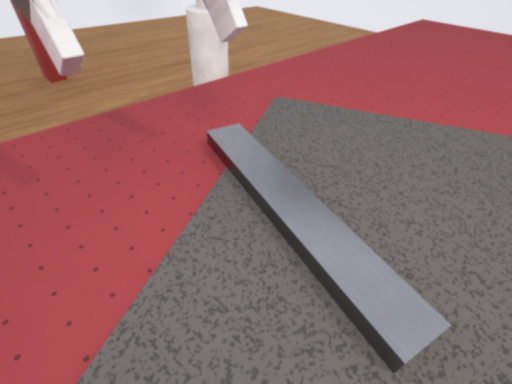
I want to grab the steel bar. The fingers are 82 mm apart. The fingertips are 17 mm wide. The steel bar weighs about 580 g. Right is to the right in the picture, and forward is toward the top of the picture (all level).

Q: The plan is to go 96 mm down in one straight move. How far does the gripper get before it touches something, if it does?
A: About 74 mm
